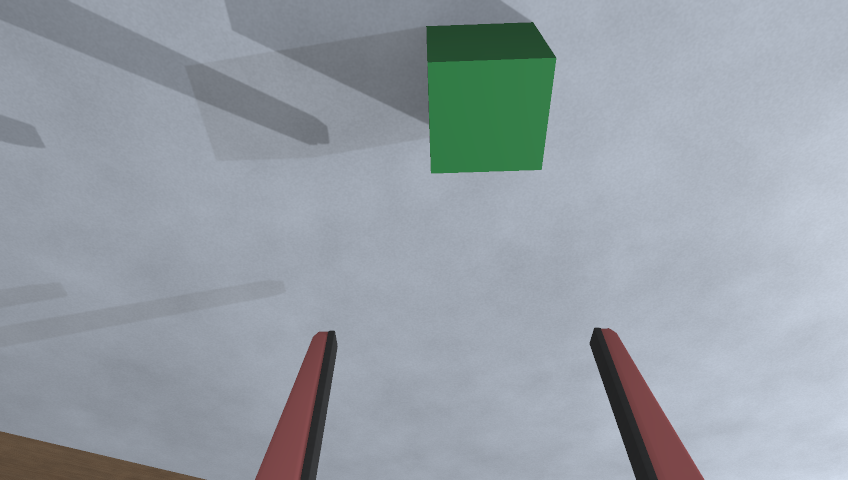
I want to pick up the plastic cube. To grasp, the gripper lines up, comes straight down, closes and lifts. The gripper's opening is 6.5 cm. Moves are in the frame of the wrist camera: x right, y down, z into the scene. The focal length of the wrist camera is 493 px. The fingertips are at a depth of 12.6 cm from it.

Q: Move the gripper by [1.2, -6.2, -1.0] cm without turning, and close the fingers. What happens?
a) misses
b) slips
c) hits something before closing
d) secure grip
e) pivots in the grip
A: d

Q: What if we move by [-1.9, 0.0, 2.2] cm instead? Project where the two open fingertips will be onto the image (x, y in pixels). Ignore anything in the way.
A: [286, 323] and [502, 320]

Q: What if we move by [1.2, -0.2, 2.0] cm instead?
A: [388, 318] and [607, 315]
